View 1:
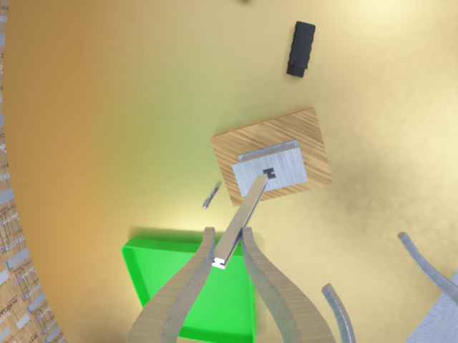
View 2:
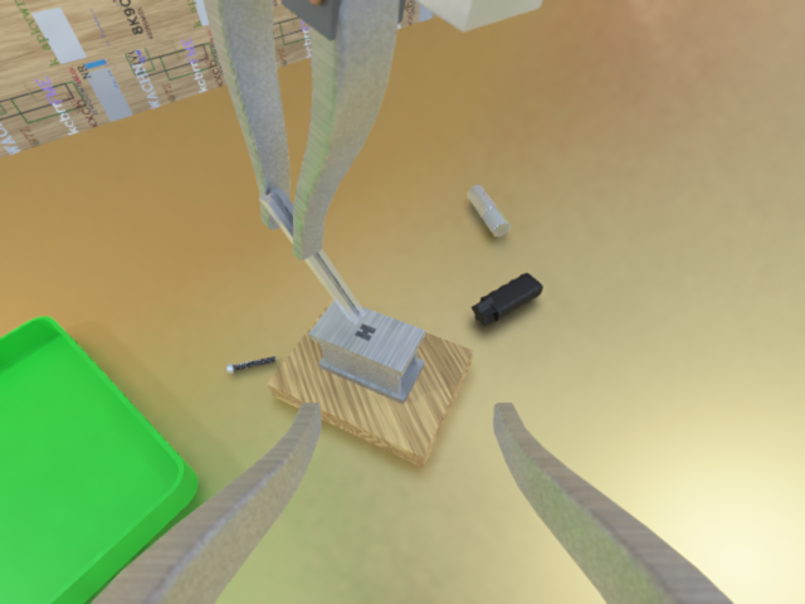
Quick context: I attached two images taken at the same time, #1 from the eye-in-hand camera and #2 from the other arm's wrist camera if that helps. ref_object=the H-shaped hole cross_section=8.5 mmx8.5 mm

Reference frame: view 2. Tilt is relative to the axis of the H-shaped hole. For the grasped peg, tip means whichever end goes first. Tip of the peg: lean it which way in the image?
Left
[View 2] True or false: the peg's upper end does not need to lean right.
false
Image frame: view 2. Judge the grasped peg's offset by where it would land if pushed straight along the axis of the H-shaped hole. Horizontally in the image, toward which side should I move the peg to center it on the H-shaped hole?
The right.
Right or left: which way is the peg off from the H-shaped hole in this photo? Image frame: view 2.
It's off to the left.
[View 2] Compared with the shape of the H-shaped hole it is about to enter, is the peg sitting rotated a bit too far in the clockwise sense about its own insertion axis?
Yes
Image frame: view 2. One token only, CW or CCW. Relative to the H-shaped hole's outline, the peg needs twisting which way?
CCW
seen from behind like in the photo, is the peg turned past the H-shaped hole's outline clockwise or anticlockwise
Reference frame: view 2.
clockwise
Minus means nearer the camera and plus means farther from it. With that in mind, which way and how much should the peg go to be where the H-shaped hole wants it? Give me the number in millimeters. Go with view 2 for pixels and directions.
-2.7 mm
